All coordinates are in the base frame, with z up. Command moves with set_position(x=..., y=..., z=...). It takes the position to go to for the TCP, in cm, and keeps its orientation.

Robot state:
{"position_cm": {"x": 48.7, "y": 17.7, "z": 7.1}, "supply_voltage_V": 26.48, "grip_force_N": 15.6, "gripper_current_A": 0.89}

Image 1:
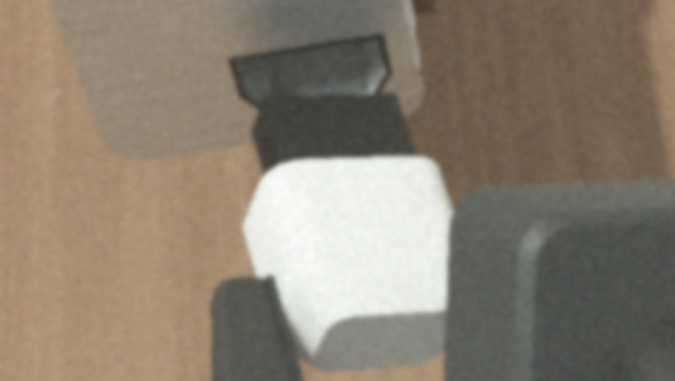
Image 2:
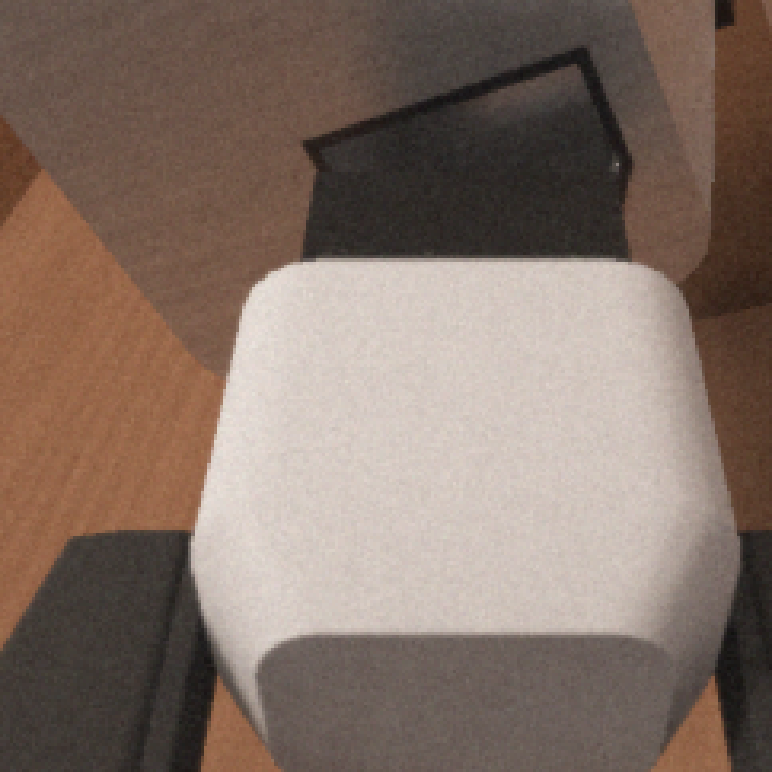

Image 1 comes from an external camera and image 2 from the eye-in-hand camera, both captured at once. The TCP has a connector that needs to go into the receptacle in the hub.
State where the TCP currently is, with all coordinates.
{"x": 48.7, "y": 17.7, "z": 7.1}
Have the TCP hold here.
set_position(x=48.7, y=17.7, z=7.1)
